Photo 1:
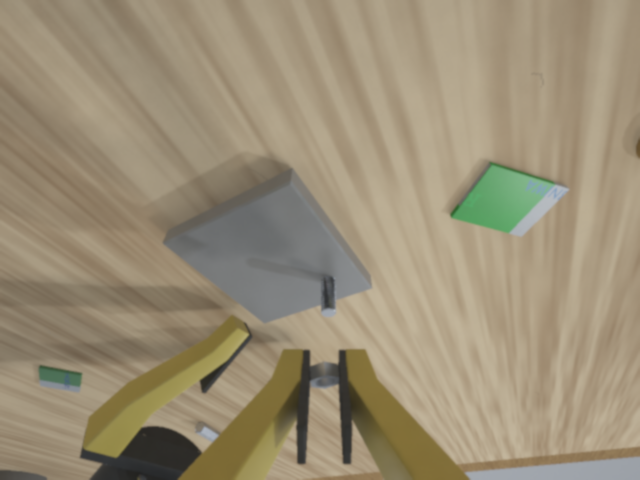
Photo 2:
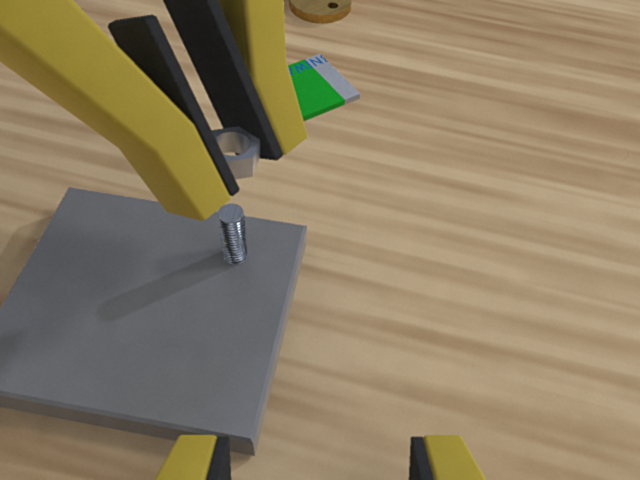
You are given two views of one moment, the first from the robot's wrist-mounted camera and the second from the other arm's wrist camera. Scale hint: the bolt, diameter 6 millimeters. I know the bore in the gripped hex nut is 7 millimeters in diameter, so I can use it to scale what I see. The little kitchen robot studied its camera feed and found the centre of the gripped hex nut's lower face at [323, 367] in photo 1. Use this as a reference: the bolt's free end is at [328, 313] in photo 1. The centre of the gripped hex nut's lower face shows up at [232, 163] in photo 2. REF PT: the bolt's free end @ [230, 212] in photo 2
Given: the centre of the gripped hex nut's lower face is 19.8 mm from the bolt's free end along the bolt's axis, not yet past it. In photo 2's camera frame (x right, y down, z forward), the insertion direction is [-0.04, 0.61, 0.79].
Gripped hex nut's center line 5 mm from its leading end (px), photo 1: [325, 382]
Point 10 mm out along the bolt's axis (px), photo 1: [328, 336]
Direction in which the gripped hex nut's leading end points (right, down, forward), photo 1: [-0.11, -0.71, 0.70]
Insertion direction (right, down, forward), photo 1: [0.00, -0.71, 0.70]
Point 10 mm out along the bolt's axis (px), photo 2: [227, 182]
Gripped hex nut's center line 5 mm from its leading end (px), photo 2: [232, 143]
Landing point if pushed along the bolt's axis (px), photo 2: [238, 227]
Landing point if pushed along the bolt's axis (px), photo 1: [323, 319]
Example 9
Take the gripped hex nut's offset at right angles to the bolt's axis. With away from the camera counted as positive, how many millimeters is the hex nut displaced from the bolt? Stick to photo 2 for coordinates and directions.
-4.4 mm
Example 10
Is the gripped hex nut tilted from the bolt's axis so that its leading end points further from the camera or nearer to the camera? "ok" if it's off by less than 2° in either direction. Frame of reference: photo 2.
Nearer
